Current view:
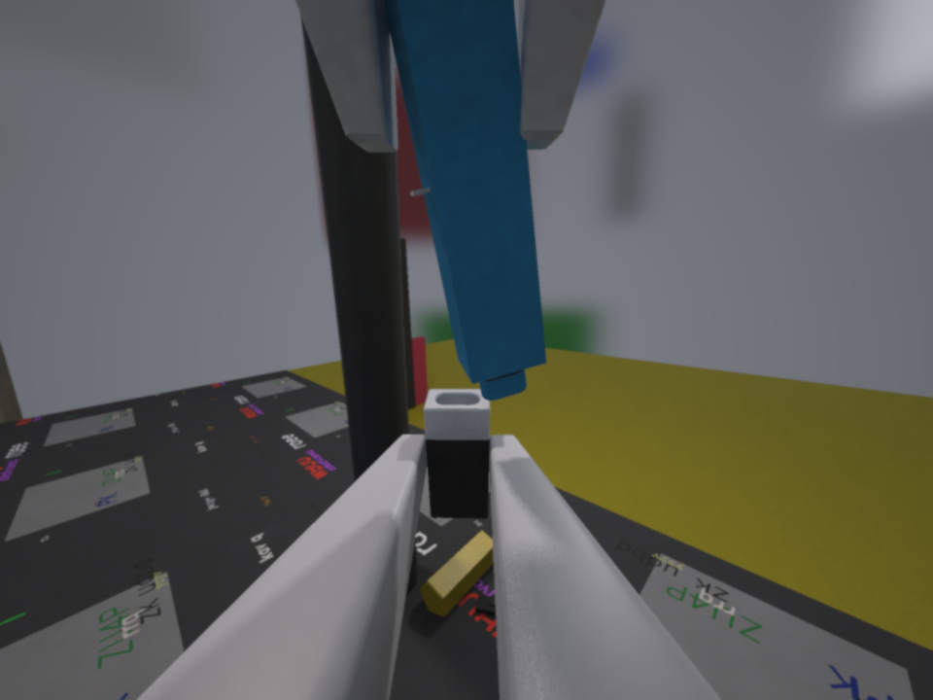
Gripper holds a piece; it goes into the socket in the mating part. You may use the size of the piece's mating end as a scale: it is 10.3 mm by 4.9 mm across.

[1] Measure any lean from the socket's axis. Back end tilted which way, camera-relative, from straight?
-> Toward the camera.
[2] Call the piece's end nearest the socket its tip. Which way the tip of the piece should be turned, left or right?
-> It should be turned to the left.
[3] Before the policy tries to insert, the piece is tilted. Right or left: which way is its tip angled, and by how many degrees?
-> Right, 9 degrees
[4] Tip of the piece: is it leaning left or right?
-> Right.
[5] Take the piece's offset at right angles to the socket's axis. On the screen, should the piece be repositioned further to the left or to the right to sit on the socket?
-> It should be repositioned further to the left.
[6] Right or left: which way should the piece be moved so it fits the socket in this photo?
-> left
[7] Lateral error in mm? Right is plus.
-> 10.8 mm
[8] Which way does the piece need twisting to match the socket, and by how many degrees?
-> Clockwise, 16°
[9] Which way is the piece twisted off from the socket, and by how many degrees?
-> Counterclockwise, 16°
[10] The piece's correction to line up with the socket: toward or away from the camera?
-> Away
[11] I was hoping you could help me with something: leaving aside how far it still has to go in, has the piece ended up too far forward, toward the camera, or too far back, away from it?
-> forward
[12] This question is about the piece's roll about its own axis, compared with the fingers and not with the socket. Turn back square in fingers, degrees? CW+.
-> +16°
